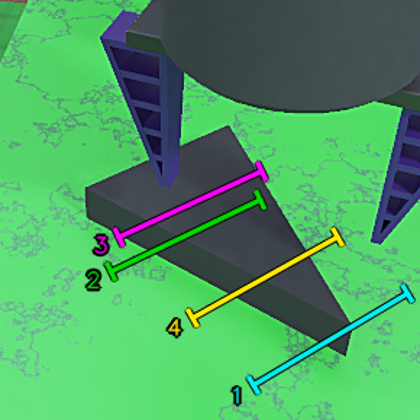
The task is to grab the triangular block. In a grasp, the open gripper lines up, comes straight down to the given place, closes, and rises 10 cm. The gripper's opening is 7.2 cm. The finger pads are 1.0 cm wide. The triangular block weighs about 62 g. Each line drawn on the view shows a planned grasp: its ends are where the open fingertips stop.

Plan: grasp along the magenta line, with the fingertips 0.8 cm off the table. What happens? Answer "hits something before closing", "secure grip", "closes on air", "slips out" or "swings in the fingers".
secure grip
